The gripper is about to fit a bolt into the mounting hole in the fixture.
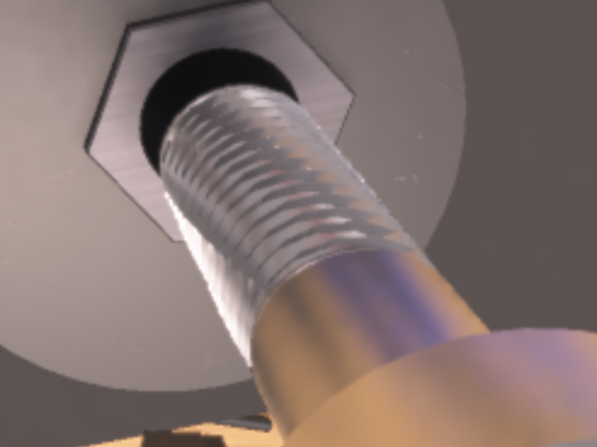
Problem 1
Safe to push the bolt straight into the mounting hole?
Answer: Yes. It's lined up and straight, so slide it straight in.
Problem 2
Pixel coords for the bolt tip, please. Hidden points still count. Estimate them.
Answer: [238, 157]
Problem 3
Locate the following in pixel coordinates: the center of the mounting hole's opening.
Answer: [220, 124]
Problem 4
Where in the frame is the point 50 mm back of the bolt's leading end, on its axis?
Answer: [374, 370]
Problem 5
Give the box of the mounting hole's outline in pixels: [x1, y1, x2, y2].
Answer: [139, 48, 301, 199]
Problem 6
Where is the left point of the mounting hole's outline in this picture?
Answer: [139, 123]
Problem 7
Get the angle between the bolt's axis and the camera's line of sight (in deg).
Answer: 25°
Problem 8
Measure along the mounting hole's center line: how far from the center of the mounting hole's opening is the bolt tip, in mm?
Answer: 10.6 mm
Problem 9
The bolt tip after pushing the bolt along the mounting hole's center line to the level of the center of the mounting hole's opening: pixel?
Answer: [219, 127]
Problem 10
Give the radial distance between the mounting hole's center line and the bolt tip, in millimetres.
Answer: 0.4 mm
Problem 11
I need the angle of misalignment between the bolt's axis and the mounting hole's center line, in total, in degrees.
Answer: 0°
